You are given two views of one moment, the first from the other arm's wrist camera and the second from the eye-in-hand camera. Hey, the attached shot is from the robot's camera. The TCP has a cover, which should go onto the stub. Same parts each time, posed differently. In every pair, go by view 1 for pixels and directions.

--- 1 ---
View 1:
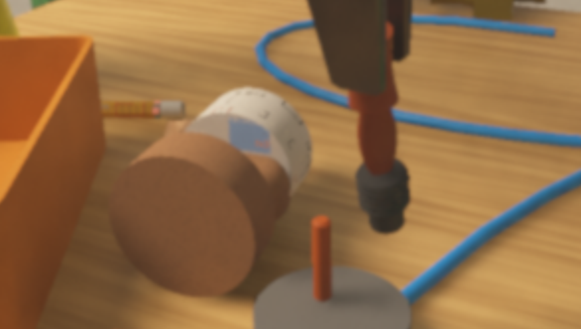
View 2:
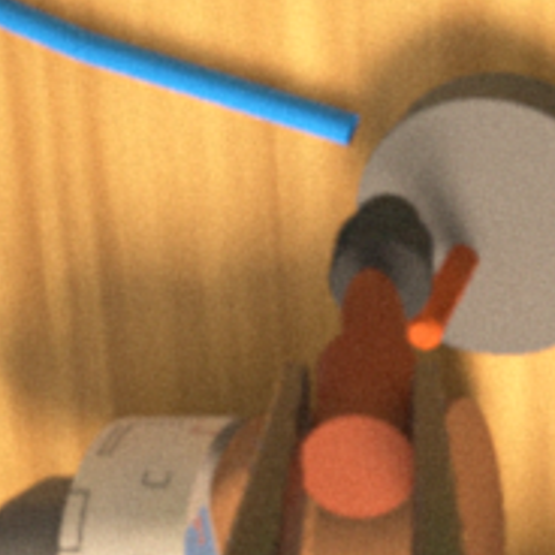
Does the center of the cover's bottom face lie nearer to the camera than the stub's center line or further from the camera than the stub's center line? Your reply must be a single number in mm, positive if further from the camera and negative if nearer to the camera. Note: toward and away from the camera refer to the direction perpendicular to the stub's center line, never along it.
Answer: -3.5
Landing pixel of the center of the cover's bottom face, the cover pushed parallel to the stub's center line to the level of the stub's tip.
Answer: (387, 226)
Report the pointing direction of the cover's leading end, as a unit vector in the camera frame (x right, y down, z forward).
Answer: [0.14, 0.82, 0.56]

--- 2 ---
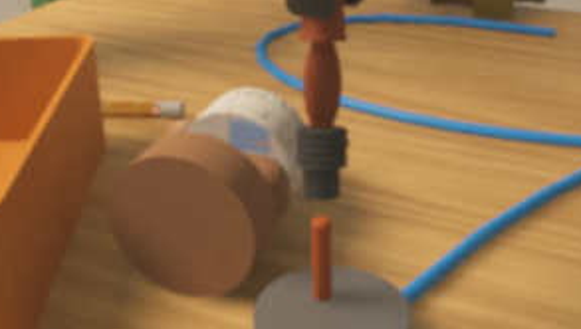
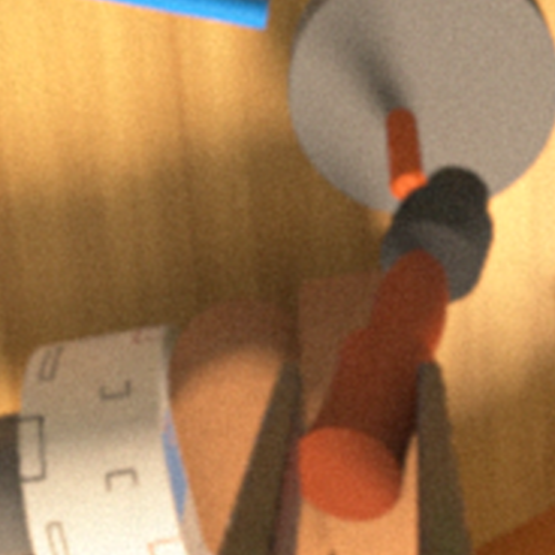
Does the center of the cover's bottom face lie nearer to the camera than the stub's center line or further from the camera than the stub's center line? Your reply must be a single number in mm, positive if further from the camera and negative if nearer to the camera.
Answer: -7.7
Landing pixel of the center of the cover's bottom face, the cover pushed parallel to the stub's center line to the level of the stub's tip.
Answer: (322, 233)
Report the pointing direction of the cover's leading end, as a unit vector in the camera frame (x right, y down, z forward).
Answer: [-0.01, 0.99, 0.11]

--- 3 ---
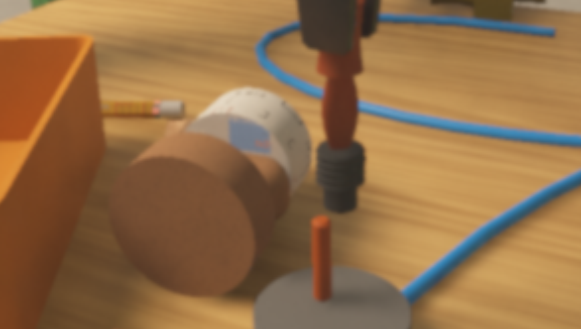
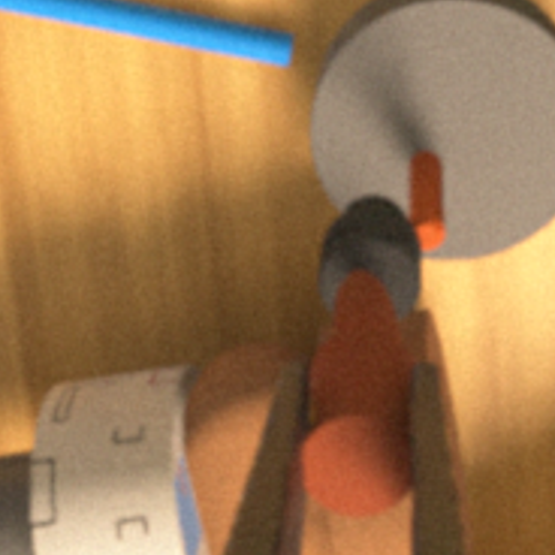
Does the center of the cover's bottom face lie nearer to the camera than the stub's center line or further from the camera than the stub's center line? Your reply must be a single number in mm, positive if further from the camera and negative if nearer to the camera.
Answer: +5.8
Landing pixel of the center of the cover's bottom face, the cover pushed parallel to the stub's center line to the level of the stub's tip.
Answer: (340, 208)
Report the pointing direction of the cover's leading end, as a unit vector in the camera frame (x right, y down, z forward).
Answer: [0.02, 0.92, 0.39]

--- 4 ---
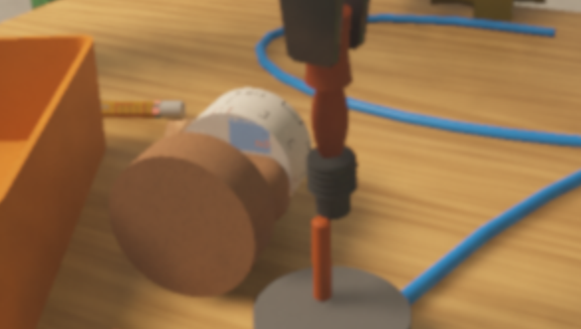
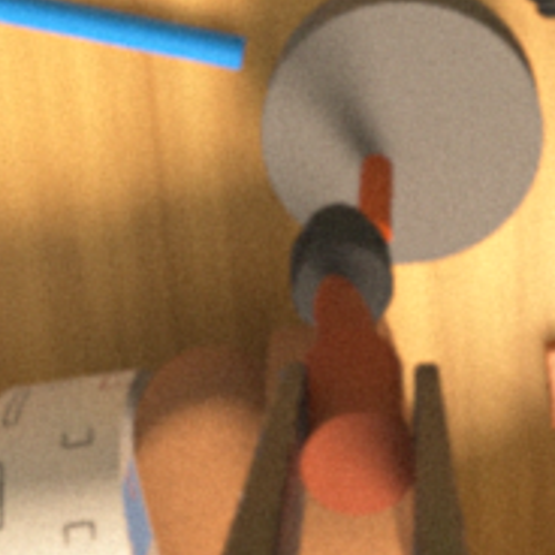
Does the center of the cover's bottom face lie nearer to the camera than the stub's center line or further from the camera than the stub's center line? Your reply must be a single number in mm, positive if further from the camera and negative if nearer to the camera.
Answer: +3.9
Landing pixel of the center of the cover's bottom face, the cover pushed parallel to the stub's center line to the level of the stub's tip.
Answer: (333, 212)
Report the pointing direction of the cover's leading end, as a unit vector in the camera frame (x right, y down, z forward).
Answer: [0.05, 0.88, 0.47]

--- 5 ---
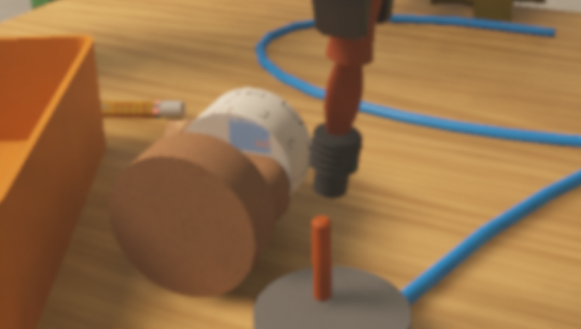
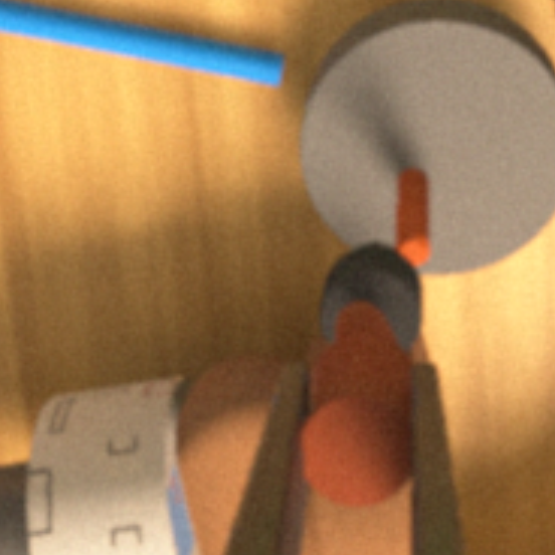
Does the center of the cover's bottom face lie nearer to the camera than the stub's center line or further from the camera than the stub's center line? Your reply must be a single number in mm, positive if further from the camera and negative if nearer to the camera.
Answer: +4.9
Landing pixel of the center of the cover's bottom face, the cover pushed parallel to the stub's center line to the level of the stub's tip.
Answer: (329, 210)
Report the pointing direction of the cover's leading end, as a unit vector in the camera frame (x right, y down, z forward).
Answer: [-0.11, 0.89, 0.45]
